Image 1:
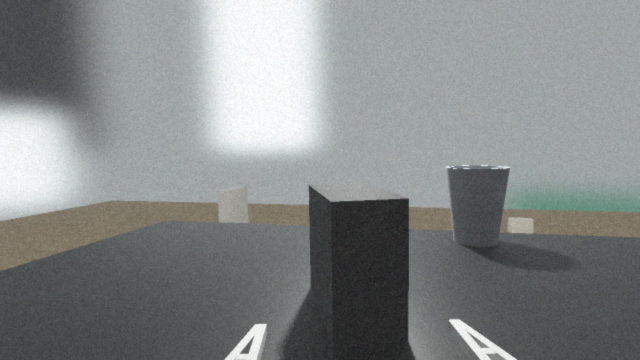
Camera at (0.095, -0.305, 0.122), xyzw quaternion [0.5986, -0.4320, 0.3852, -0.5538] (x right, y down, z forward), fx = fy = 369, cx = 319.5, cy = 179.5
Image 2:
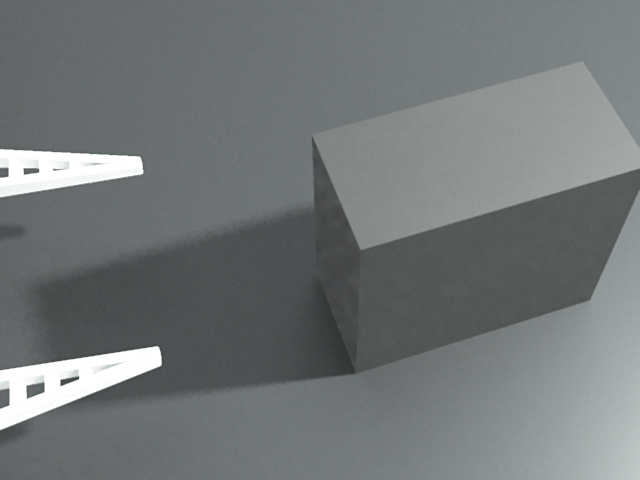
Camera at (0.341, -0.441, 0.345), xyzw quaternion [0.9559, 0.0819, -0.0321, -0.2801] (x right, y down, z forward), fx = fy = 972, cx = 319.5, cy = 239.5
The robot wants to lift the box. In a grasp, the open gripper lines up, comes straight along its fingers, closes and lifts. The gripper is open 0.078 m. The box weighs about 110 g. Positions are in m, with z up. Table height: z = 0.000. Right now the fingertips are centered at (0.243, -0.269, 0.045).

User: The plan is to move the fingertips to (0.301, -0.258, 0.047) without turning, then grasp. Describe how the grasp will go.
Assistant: The fingers miss it, and close on air.

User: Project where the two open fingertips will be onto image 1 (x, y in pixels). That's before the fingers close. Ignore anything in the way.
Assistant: (297, 276) and (429, 274)

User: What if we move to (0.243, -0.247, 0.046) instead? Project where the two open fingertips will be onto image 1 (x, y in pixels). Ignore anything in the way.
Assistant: (222, 319) and (396, 315)

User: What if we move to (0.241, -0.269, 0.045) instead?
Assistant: (265, 330) and (448, 326)

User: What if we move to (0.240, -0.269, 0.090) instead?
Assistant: (259, 226) and (449, 222)

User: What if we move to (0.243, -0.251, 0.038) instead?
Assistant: (231, 337) and (406, 333)

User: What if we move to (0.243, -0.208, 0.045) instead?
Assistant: (153, 310) and (315, 306)

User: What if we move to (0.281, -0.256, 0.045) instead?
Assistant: (278, 291) and (423, 288)

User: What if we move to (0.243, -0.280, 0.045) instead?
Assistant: (291, 333) and (477, 328)
